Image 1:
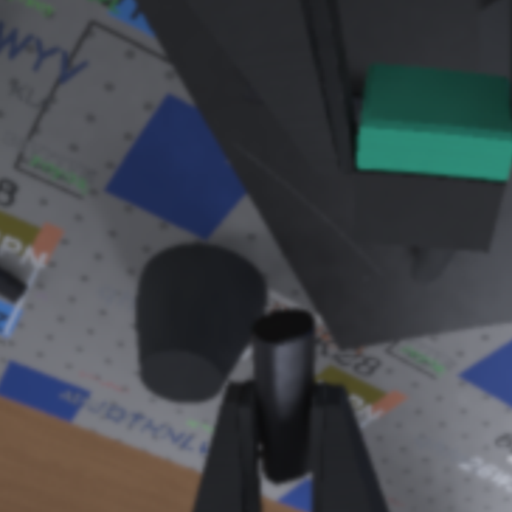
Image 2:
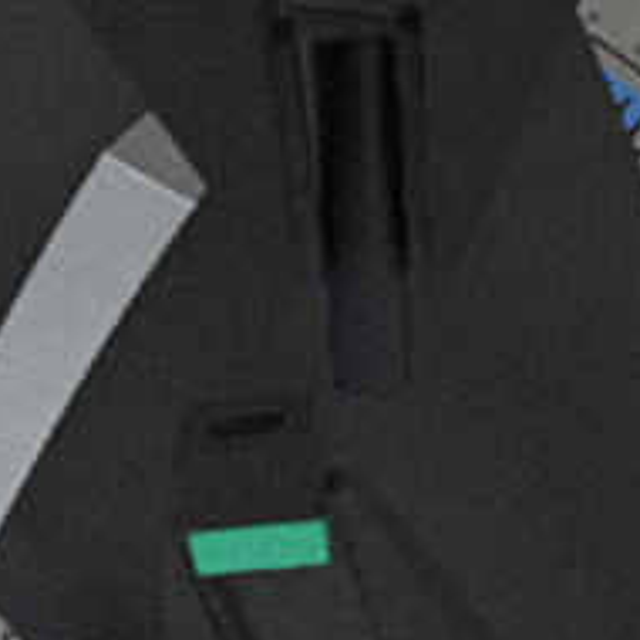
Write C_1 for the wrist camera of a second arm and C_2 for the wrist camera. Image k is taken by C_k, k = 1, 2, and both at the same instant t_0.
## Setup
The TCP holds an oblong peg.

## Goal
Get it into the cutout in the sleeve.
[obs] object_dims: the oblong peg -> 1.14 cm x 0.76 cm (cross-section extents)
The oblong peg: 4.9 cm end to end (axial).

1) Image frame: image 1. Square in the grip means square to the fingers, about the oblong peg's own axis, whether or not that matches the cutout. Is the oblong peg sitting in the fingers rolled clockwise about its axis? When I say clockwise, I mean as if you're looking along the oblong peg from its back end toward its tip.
yes

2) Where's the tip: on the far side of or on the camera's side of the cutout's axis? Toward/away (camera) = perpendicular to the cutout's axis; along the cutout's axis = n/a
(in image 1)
camera's side

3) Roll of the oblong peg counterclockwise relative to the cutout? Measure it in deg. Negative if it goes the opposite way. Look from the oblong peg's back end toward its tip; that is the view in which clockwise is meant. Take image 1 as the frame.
-22

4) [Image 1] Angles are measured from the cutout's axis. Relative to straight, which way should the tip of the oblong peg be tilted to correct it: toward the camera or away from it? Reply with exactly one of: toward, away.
away

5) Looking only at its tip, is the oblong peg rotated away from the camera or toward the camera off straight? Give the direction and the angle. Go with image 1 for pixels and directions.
Toward the camera, 2°
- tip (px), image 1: (283, 325)
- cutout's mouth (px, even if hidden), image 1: (421, 210)
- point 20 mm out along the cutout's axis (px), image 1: (409, 290)
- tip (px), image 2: (372, 386)
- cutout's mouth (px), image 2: (246, 422)
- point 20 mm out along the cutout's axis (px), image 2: (227, 310)
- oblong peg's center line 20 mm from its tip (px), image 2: (365, 251)
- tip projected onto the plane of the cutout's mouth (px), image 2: (378, 461)
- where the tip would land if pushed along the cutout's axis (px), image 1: (281, 273)
